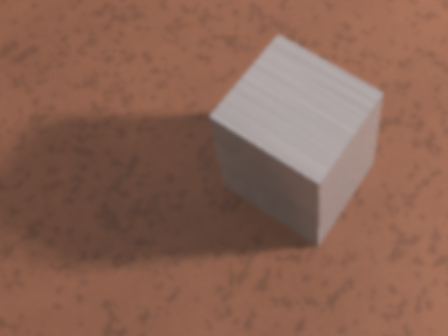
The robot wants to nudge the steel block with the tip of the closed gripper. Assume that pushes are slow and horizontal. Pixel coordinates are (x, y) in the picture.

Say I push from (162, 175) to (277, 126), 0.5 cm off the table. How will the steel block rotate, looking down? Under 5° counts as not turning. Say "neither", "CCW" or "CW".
CW

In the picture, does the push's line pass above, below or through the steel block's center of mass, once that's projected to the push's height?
Above it
